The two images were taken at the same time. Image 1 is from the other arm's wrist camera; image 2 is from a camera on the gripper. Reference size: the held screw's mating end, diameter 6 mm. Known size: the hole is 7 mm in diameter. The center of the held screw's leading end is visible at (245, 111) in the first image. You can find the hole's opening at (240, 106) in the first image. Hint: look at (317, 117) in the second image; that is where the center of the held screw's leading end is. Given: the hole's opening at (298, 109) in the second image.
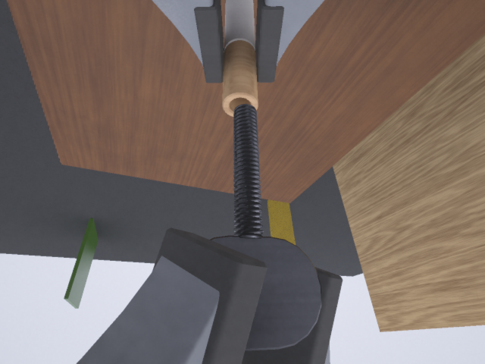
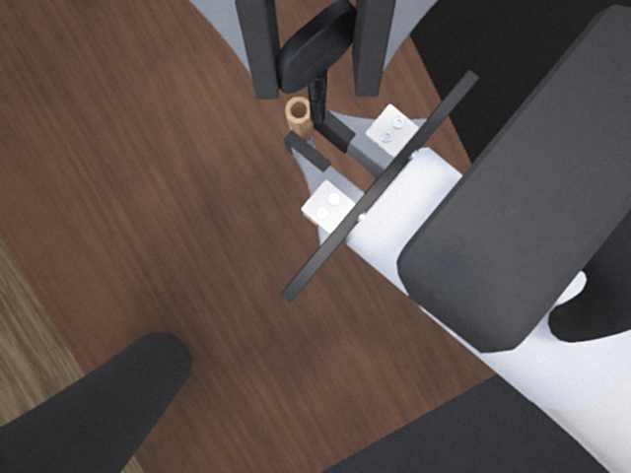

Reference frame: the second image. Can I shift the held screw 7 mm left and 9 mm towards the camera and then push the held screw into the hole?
No. That move goes the wrong way. Move the held screw 7 mm left and 9 mm away from the camera. Then guide it straight in.

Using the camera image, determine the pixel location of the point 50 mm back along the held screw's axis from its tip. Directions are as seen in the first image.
(251, 347)

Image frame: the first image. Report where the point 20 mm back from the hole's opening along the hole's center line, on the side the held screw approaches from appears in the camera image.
(240, 162)

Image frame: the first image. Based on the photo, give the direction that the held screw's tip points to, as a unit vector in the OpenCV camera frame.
[-0.02, -0.90, 0.45]

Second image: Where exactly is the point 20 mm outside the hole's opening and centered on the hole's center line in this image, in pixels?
(294, 84)

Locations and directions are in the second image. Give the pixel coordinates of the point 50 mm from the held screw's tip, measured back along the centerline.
(316, 26)

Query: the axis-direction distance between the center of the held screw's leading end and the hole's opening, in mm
12 mm

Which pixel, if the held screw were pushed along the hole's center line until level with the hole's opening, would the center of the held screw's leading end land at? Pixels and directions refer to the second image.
(318, 129)

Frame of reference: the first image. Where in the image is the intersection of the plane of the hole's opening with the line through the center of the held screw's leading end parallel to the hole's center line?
(244, 77)
